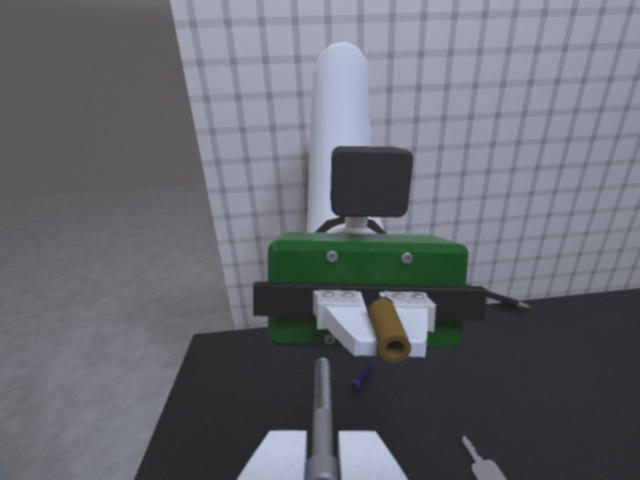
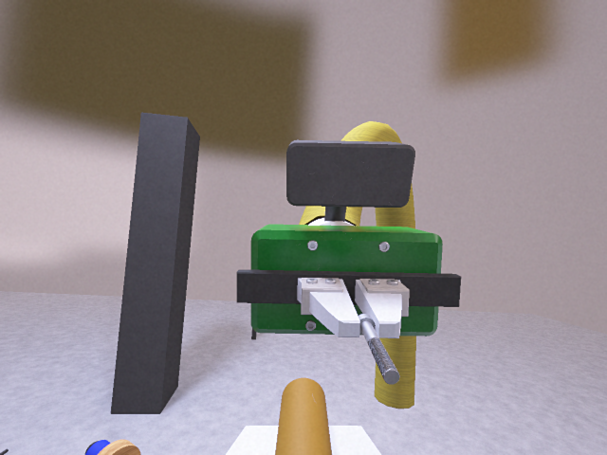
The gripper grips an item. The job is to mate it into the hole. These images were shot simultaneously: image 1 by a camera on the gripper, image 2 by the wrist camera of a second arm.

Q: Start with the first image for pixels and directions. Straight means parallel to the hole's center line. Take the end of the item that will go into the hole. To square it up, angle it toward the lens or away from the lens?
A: Toward the lens
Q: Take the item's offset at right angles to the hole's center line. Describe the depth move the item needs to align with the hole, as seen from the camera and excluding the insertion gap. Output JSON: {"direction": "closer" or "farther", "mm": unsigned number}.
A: {"direction": "farther", "mm": 4.7}
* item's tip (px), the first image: (322, 364)
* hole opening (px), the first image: (395, 349)
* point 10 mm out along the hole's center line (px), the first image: (403, 374)
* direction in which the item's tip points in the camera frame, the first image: [0.01, -0.26, 0.97]
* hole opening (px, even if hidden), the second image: (303, 399)
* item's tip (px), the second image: (391, 377)
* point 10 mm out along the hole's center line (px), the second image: (303, 373)
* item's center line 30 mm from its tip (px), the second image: (365, 324)
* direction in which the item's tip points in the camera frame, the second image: [0.00, 0.09, -1.00]
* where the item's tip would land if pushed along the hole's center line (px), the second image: (402, 396)
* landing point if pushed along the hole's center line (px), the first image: (322, 346)
